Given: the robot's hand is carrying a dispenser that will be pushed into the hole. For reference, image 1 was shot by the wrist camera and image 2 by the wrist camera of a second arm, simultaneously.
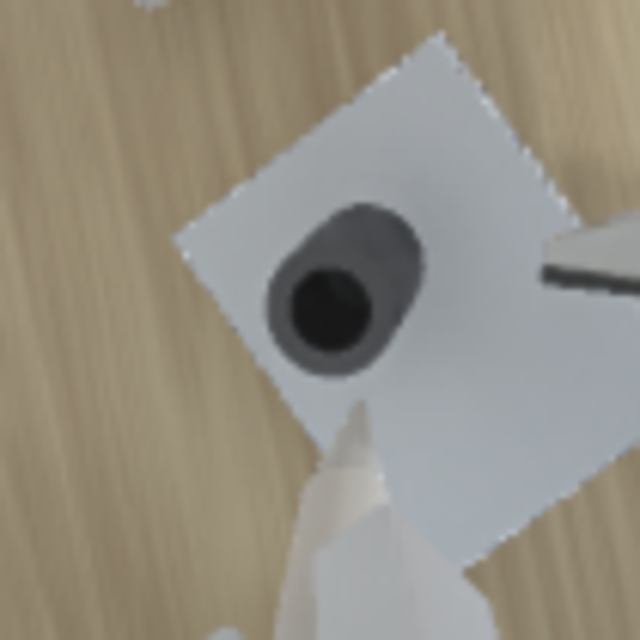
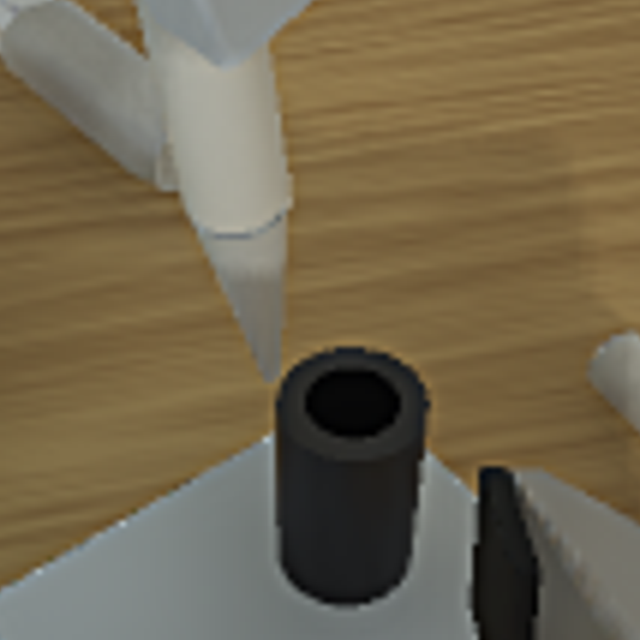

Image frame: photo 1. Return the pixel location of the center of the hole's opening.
(330, 309)
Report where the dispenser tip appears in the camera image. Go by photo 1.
(360, 407)
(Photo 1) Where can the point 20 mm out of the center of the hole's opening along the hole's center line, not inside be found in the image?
(295, 354)
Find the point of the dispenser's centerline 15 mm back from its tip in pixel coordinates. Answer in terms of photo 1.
(351, 466)
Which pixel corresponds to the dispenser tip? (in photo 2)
(271, 375)
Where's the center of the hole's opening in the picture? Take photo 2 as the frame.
(352, 402)
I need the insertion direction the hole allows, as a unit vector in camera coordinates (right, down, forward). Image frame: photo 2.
[0.00, 0.65, 0.76]
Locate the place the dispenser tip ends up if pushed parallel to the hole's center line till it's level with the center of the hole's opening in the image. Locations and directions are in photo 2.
(272, 440)
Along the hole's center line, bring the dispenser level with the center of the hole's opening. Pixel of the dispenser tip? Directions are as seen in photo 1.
(373, 384)
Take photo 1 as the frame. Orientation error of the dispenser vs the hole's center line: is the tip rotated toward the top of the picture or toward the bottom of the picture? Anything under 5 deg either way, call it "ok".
Up
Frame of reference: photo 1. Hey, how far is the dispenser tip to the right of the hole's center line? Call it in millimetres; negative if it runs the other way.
5.1
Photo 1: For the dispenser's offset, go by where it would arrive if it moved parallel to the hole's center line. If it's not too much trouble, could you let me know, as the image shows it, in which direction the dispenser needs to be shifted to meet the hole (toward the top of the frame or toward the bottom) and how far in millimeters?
Toward the top of the frame, 8.2 mm
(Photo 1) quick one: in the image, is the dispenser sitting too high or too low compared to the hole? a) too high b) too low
b
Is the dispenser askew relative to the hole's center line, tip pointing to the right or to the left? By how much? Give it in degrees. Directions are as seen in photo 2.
6 deg right
